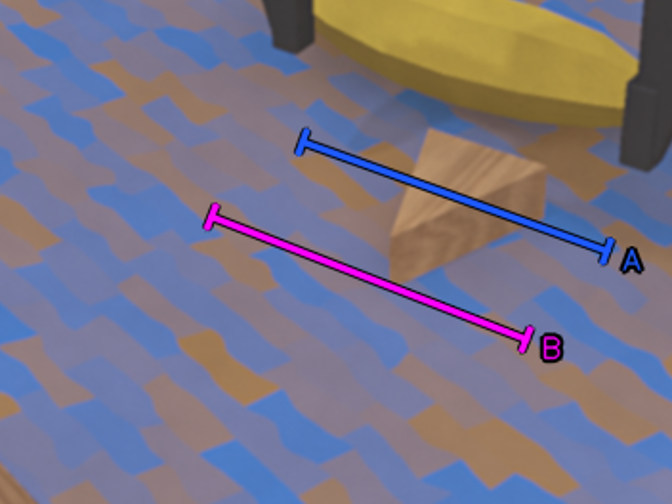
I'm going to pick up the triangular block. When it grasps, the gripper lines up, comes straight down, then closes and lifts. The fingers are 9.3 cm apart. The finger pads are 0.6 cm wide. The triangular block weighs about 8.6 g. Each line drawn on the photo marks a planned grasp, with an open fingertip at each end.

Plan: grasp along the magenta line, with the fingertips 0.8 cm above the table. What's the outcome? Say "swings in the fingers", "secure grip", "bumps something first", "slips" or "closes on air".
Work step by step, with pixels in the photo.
Open fingertips: (211, 216) and (526, 339)
Way in: clear.
Between the pads: nothing. They close 0.5 cm to the side of it.
Answer: closes on air
